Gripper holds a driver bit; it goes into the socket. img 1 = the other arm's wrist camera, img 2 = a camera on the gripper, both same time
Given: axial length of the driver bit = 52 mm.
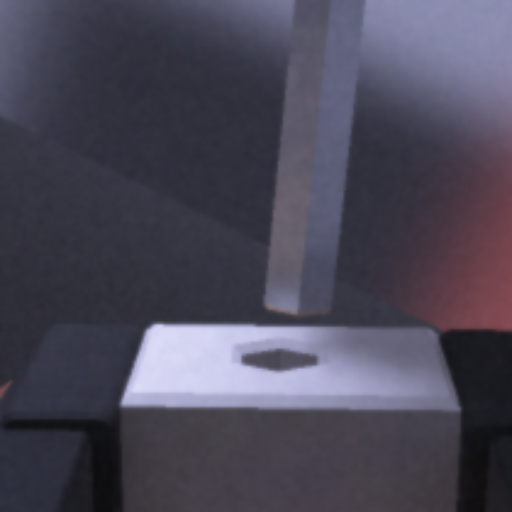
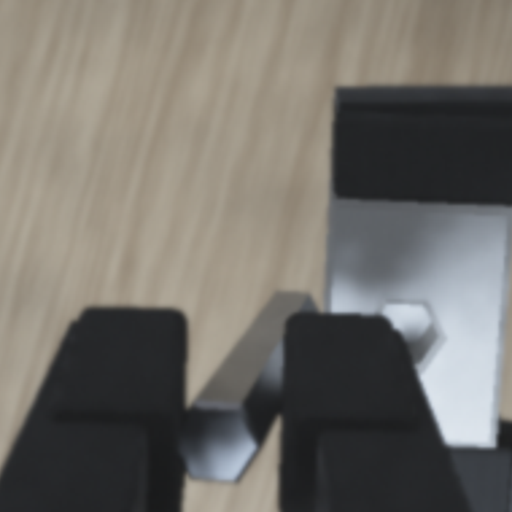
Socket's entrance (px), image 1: (279, 353)
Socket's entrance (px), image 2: (403, 336)
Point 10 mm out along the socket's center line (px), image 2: (407, 364)
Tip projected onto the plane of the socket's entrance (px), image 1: (296, 313)
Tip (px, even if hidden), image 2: (292, 319)
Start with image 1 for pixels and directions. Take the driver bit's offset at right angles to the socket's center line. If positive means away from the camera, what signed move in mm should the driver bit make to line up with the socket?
-12 mm
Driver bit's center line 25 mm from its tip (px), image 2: (262, 367)
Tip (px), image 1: (296, 308)
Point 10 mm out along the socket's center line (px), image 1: (280, 244)
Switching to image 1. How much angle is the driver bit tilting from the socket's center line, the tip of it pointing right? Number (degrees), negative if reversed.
-5.2
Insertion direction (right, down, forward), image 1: [-0.01, 0.95, 0.31]
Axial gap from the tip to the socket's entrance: 1 mm
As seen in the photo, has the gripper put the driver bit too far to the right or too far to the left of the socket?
It has put it too far to the right.
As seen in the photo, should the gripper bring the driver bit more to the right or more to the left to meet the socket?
It should bring it more to the left.
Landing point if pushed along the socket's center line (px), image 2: (292, 317)
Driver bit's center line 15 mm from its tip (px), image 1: (313, 154)
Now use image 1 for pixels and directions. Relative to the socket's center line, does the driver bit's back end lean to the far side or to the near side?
Far side
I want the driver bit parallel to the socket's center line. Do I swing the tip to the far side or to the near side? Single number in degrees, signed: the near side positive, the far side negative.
-4.9
